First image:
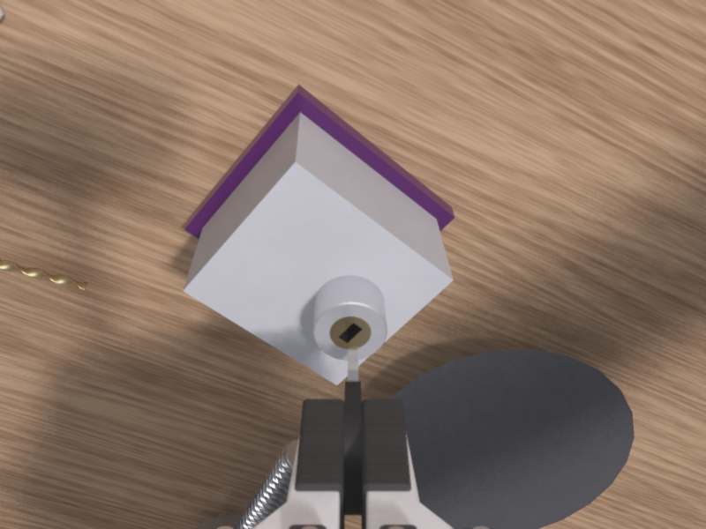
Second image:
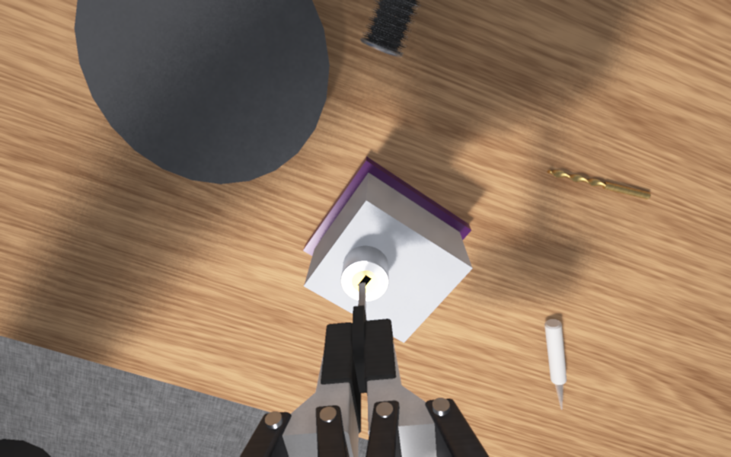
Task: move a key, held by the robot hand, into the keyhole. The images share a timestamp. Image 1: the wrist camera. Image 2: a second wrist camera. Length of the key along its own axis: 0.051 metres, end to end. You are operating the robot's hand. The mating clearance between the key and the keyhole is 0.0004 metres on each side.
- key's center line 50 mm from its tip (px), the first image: (352,484)
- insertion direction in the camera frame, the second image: [0.04, -0.44, 0.90]
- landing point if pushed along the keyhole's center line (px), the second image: (362,278)
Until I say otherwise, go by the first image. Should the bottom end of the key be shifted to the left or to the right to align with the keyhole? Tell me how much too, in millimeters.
left, 0.5 mm
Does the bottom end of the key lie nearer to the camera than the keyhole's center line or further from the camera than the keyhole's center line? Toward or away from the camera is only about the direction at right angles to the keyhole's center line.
further
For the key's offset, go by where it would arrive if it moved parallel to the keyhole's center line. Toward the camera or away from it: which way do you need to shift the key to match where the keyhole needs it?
Toward
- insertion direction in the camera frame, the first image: [-0.03, -0.54, 0.84]
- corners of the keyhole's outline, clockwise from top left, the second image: (365,274), (372,278), (363,289), (357,285)
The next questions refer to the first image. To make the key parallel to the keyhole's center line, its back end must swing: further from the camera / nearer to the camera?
further
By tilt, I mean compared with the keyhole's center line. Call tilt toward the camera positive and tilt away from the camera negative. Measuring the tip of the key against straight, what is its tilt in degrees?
-3.3°
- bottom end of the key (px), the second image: (362,284)
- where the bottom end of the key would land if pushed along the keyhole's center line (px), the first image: (352,337)
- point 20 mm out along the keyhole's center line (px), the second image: (363,308)
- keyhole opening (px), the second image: (364,281)
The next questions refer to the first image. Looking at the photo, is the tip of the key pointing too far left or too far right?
It's pointing too far right.
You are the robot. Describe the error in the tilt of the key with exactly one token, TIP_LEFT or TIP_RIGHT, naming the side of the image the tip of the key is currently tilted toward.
TIP_RIGHT
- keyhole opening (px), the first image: (350,333)
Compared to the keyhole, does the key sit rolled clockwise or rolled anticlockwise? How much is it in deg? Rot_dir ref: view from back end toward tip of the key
anticlockwise, 40.6 degrees
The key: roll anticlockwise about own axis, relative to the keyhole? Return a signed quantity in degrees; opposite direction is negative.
+40.6
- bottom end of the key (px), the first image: (352,348)
